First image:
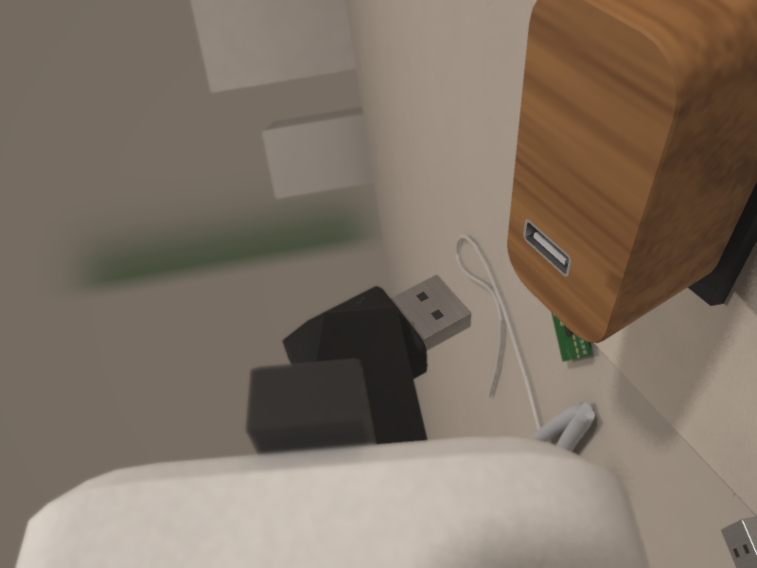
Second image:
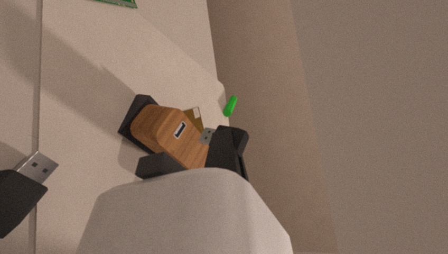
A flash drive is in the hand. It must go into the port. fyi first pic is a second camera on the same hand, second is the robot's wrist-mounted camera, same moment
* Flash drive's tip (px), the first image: (454, 299)
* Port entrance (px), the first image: (546, 247)
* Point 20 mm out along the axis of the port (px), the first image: (468, 291)
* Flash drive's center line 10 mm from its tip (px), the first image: (411, 322)
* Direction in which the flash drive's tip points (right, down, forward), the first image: [0.86, -0.44, 0.26]
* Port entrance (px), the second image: (180, 129)
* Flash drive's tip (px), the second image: (202, 135)
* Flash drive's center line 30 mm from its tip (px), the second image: (238, 142)
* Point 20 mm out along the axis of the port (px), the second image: (199, 134)
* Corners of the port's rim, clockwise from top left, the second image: (182, 121), (185, 125), (177, 138), (174, 134)
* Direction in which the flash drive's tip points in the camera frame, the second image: [-0.86, -0.13, 0.50]
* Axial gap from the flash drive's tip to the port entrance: 23.5 mm
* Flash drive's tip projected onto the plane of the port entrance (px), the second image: (180, 129)
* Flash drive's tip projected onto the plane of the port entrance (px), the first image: (546, 247)
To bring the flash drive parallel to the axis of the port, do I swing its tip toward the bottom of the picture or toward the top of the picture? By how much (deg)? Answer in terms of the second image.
Up, 1°
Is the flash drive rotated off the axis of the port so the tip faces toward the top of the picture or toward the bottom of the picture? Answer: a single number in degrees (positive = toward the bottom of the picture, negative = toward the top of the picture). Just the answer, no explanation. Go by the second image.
+1
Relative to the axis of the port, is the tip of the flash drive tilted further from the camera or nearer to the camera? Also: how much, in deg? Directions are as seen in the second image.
Nearer, 1°
